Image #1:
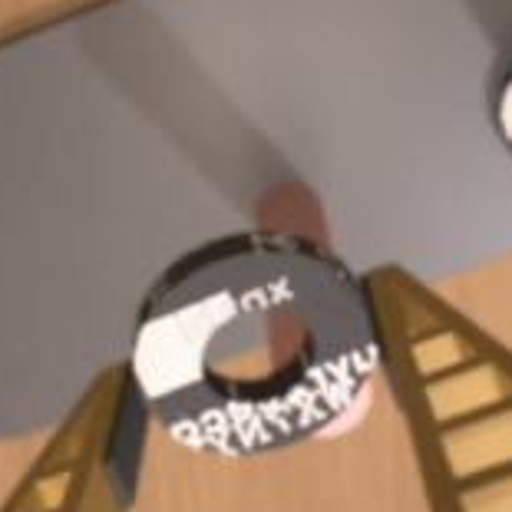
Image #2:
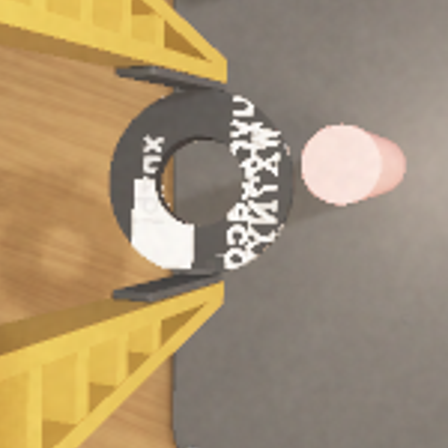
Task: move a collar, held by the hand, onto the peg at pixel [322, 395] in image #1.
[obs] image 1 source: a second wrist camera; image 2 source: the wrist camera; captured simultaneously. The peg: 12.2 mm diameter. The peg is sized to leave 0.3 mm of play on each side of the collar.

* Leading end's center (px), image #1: (250, 331)
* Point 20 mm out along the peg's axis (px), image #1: (342, 502)
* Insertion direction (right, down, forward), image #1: [-0.05, -0.32, 0.95]
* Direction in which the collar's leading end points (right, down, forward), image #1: [-0.17, -0.39, 0.91]
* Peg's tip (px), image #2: (340, 164)
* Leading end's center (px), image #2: (204, 183)
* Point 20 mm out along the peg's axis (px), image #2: (318, 163)
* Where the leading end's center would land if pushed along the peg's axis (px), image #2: (224, 182)
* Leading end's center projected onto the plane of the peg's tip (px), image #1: (246, 285)

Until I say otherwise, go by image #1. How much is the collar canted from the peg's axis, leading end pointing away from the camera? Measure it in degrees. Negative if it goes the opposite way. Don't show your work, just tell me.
-6

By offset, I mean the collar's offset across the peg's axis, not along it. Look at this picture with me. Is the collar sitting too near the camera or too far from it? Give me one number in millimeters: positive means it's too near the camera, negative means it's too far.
+17 mm

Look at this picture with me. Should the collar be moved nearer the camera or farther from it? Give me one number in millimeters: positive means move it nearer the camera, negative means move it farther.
-17 mm

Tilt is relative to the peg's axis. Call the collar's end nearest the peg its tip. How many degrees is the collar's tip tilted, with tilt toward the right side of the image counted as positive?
-6°

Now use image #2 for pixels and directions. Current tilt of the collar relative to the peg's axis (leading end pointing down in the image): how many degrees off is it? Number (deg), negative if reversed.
5

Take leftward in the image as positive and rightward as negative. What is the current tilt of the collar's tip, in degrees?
7°

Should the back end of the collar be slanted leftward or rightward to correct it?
It should be slanted leftward.
